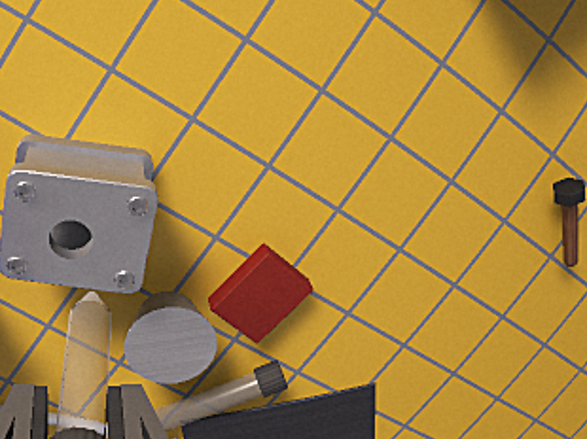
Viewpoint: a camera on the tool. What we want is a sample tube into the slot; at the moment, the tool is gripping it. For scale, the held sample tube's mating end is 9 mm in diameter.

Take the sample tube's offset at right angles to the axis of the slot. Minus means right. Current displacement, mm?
-6.3 mm
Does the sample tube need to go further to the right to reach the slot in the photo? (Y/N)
N
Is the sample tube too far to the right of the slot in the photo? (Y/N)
Y
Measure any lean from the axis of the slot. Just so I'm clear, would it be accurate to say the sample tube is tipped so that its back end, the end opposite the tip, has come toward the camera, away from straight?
No
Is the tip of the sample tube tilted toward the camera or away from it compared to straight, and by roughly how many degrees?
Toward the camera, 5.1°
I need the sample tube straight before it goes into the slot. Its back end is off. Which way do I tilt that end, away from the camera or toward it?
Toward the camera.
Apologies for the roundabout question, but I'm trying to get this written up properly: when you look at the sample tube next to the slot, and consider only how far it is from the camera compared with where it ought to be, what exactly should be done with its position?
Move it farther from the camera
